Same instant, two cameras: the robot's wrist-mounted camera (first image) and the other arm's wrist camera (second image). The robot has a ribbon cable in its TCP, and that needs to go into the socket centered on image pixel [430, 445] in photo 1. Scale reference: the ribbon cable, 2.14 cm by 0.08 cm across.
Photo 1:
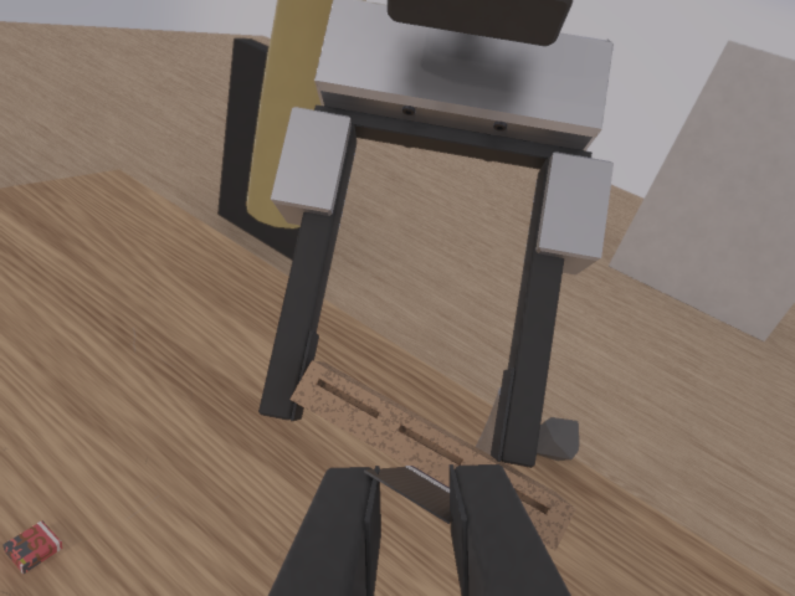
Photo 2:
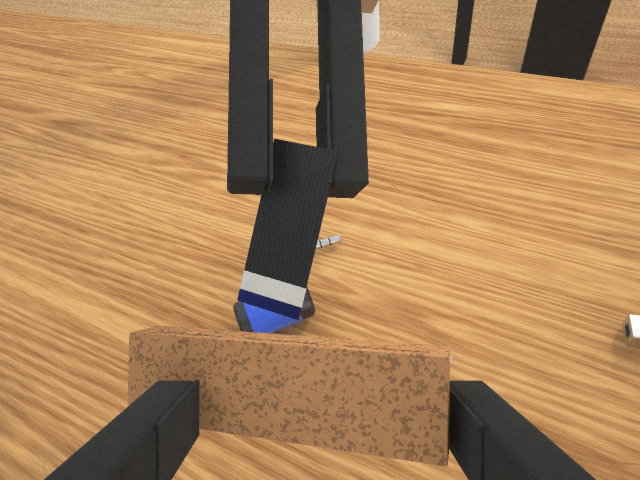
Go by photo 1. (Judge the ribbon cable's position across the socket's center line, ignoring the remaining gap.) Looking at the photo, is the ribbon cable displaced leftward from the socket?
No
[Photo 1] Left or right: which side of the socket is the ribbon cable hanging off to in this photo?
right
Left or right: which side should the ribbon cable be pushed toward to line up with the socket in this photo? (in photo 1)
left
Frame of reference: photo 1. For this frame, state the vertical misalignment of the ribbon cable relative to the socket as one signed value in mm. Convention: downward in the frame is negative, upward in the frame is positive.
-10.7 mm
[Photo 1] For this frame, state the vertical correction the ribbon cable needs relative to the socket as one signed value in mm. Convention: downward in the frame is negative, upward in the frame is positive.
+10.7 mm
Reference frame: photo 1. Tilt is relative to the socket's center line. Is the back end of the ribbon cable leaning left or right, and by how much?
Left, 11°
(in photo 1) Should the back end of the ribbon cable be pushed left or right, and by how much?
Right, 11°
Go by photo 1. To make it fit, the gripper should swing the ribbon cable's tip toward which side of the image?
Left
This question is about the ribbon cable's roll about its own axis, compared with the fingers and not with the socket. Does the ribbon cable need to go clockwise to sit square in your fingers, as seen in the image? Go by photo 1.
No
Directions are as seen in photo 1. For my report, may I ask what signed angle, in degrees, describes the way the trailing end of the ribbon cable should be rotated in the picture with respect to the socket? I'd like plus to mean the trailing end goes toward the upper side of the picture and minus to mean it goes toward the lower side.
-8°
